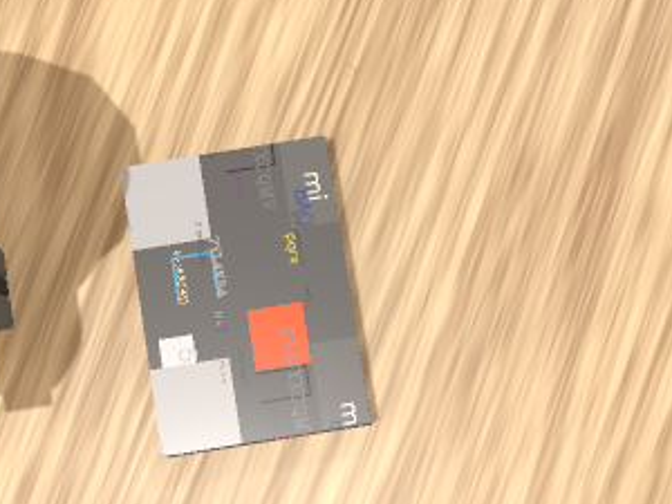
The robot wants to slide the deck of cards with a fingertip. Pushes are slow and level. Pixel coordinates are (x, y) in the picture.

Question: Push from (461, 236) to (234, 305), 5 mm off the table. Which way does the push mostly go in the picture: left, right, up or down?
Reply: left

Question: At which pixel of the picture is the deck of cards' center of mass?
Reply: (247, 297)

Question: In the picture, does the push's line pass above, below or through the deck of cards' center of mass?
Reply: Through it

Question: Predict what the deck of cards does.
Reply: It slides along with almost no turn.
